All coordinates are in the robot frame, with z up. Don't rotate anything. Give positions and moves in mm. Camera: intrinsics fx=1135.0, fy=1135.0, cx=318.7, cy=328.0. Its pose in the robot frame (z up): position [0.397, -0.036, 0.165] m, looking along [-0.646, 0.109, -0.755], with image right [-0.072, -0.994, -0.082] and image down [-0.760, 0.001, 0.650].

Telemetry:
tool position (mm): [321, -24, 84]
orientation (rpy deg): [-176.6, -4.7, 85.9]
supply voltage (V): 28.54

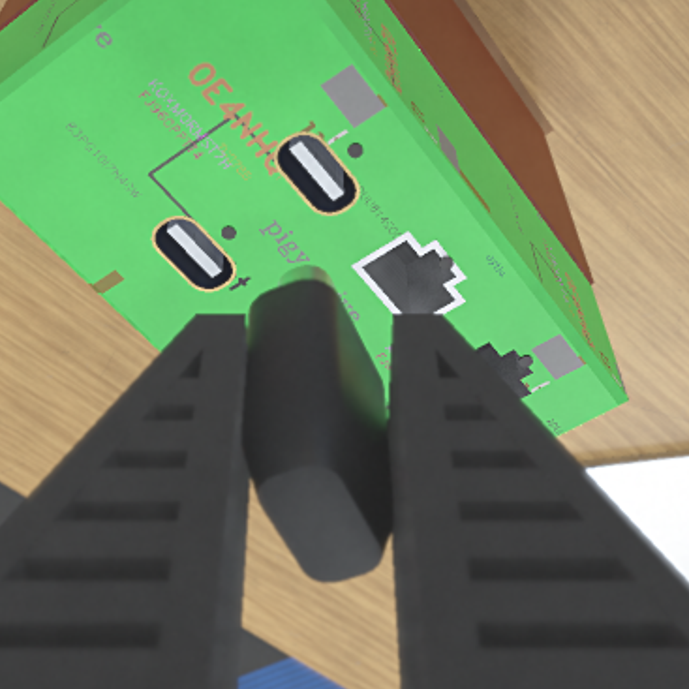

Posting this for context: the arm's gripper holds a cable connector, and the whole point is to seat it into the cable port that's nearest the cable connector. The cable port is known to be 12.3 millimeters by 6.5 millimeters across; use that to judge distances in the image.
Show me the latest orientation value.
[-176.6, -4.7, 85.9]
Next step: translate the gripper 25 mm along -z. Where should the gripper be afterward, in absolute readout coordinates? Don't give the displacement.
[321, -24, 59]
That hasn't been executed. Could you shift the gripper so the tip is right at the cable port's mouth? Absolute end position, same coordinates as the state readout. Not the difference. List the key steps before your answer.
Now at [321, -24, 84]
Move by [0, 2, -27]
x: 321 + 0 = 321
y: -24 + 2 = -22
z: 84 - 27 = 57
=> [321, -22, 57]
